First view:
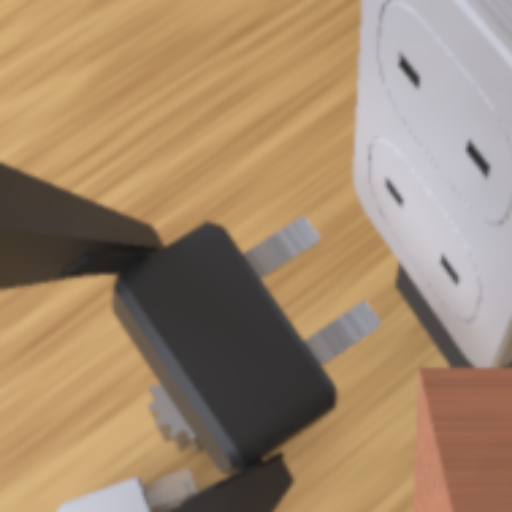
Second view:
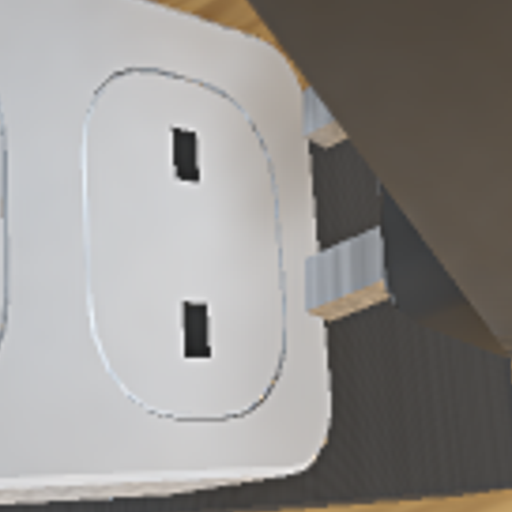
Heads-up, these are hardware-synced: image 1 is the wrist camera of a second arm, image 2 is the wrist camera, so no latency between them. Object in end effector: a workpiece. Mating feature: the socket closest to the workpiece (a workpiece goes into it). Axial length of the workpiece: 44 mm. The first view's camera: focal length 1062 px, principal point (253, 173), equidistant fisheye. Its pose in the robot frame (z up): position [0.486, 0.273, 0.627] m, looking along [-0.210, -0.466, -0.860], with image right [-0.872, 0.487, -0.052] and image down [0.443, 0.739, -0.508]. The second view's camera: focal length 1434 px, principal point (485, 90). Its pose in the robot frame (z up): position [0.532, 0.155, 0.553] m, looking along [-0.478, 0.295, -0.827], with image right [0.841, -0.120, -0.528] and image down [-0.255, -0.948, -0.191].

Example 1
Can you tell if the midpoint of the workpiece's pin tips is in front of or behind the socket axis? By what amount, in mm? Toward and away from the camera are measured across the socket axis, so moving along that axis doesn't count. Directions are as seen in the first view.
in front, 1.6 mm

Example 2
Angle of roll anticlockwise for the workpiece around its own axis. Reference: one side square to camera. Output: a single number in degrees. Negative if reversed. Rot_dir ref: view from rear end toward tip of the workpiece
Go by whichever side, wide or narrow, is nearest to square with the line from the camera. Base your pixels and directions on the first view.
7.3

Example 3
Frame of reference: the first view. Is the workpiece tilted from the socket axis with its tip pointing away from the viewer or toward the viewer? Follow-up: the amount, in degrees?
away, 6.2°

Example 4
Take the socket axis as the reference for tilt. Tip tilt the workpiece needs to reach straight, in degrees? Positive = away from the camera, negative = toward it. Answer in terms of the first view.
-6.2°

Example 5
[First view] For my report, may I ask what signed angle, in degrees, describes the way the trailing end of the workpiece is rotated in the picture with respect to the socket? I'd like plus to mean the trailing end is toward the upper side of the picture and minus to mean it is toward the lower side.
-4.5°

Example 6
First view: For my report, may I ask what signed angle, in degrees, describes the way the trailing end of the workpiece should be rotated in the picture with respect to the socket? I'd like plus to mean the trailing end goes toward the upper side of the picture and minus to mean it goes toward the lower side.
+4.5°

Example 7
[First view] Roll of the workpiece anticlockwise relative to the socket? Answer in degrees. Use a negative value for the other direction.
-12.8

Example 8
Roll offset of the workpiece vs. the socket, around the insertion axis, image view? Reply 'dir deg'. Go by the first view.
cw 12.8

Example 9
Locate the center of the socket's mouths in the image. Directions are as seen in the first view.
(421, 230)

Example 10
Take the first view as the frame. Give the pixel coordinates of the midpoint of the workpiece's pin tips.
(341, 271)

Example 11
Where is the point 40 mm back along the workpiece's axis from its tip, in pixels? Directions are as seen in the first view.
(183, 374)

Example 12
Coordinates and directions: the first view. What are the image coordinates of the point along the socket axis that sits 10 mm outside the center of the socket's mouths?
(383, 252)

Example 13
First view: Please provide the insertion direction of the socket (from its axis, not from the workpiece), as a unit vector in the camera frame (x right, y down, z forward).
[0.87, -0.44, 0.21]

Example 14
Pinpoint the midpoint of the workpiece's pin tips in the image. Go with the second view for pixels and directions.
(312, 203)

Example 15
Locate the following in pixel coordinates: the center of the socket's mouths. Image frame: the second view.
(190, 241)

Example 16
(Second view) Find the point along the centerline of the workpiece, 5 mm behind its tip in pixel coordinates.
(344, 188)

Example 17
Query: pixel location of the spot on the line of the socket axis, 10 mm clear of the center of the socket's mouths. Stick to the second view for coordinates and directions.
(252, 223)

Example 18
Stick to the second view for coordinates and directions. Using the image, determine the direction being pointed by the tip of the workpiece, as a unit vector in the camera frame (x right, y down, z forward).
[-0.78, 0.37, 0.50]

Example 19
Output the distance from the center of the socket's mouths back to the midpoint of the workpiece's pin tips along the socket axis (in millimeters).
20.5 mm

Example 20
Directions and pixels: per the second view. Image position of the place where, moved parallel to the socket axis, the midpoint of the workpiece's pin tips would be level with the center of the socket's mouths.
(181, 239)

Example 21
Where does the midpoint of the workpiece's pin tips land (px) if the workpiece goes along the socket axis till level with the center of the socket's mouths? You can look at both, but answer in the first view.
(422, 227)
